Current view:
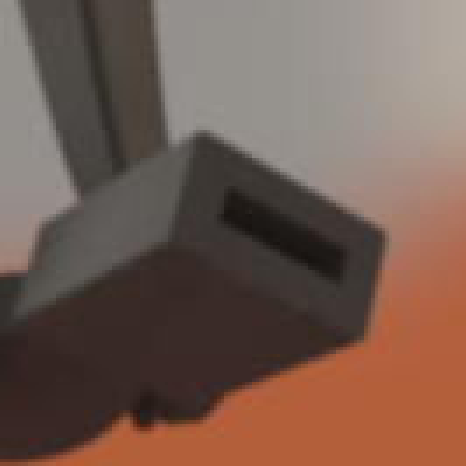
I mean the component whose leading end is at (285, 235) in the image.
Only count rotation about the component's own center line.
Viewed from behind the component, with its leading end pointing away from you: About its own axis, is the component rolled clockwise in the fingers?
No
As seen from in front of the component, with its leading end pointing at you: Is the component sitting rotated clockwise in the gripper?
Yes
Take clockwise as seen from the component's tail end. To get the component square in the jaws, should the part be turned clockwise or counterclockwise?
Clockwise
